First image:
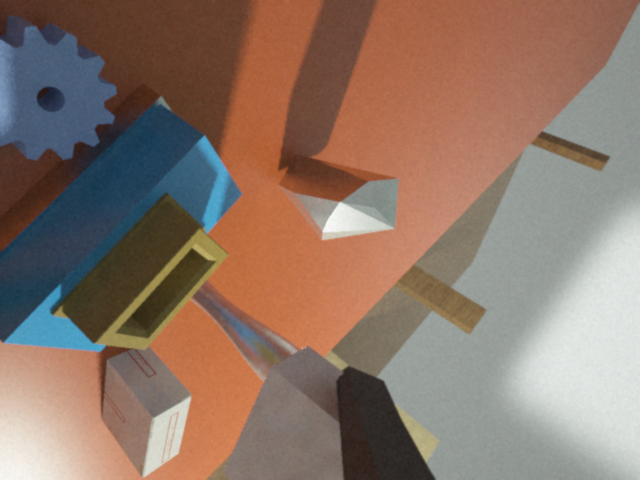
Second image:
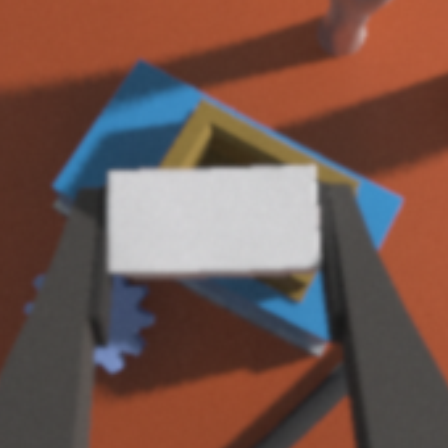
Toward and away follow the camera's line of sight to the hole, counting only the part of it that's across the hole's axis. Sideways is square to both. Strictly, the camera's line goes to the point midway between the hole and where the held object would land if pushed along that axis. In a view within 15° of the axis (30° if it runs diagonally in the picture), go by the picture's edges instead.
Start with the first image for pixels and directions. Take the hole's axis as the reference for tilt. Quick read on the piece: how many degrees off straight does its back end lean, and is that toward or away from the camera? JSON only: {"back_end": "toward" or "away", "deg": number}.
{"back_end": "toward", "deg": 9}

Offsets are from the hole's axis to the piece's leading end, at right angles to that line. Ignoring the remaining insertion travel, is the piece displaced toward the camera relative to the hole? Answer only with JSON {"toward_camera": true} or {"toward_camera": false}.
{"toward_camera": true}

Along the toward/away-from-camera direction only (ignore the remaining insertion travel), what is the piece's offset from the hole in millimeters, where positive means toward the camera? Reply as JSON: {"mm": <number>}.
{"mm": 24.8}
